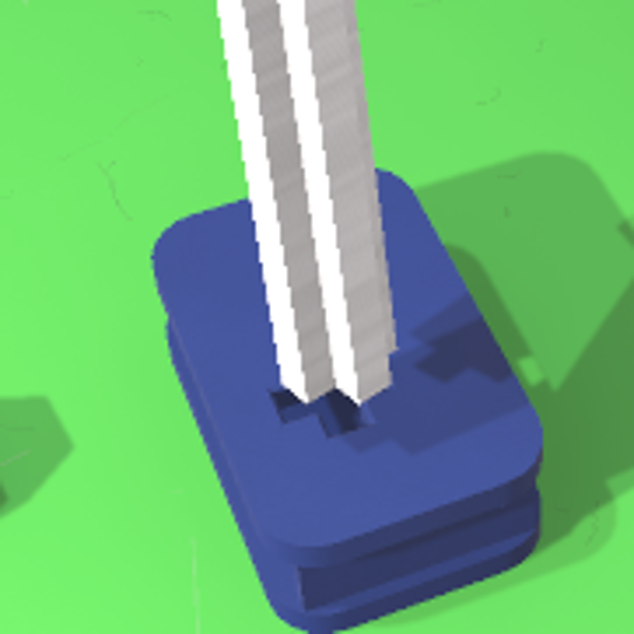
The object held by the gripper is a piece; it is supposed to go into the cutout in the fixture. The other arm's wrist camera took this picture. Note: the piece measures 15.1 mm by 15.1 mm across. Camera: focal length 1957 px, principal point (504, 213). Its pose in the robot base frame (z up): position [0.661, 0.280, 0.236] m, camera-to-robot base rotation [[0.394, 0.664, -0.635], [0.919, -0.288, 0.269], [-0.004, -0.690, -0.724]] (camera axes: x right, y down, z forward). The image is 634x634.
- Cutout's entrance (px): (331, 387)
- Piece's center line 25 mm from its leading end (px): (318, 220)
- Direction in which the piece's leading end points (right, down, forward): [0.06, 0.78, 0.62]
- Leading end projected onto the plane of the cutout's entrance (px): (345, 419)
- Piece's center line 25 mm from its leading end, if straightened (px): (327, 239)
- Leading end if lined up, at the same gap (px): (325, 333)
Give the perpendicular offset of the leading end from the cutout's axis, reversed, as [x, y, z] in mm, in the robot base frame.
[-6.1, 0.1, 0.0]
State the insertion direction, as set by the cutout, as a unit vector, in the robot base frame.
[0.00, 0.00, -1.00]
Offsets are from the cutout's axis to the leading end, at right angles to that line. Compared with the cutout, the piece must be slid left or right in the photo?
Left
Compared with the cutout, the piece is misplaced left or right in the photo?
Right
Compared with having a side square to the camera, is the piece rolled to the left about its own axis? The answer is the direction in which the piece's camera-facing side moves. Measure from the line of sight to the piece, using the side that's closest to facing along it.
No
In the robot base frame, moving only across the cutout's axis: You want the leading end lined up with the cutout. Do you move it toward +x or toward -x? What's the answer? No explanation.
-x
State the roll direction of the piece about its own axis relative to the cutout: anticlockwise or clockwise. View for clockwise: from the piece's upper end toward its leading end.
Anticlockwise
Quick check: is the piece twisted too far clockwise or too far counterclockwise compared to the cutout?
counterclockwise
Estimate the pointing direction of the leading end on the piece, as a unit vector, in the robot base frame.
[0.15, -0.01, -0.99]
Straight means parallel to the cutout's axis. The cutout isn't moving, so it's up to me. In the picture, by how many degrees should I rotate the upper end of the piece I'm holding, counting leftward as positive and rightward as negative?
-2°
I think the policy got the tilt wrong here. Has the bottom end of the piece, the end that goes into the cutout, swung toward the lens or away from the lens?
toward
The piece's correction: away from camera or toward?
Away from the camera.
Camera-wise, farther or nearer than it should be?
Nearer
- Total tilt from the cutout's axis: 9°
